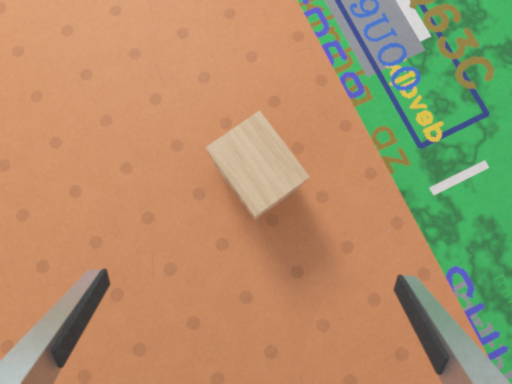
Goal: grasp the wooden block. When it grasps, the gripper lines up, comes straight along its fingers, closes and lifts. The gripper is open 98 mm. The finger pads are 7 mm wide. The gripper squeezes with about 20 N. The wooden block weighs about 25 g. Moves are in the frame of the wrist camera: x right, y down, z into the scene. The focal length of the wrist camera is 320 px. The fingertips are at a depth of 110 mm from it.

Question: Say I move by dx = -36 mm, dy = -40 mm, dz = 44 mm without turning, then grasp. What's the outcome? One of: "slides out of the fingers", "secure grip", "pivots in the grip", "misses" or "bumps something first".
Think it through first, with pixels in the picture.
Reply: Open fingertips: [74, 169] and [279, 173]
Their height above the table: 24 mm
Way in: a finger hits the wooden block at [283, 195].
Answer: bumps something first

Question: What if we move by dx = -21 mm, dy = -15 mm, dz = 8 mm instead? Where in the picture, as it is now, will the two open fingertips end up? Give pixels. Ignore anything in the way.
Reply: [61, 229] and [327, 235]

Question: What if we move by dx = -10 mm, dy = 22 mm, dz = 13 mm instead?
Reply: [99, 324] and [355, 329]

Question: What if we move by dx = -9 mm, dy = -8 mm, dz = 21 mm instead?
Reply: [111, 243] and [351, 248]

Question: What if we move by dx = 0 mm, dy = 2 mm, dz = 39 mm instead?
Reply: [147, 257] and [358, 261]
